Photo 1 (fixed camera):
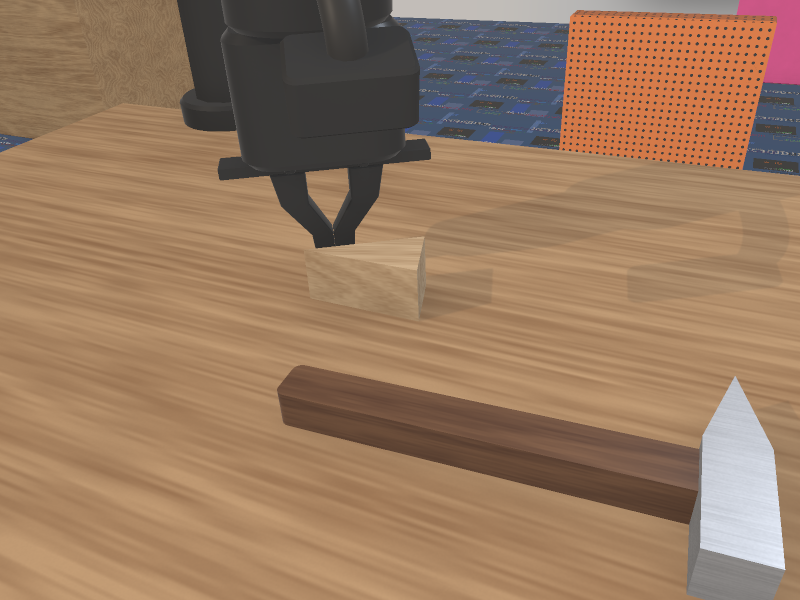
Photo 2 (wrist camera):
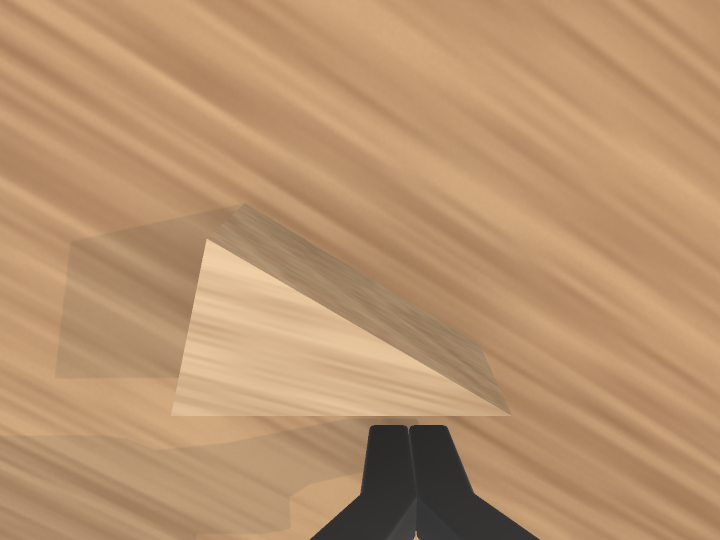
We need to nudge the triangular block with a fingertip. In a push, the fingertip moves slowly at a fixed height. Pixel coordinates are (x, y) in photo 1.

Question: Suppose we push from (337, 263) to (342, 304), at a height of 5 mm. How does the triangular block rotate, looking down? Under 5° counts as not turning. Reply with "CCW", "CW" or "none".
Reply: CCW
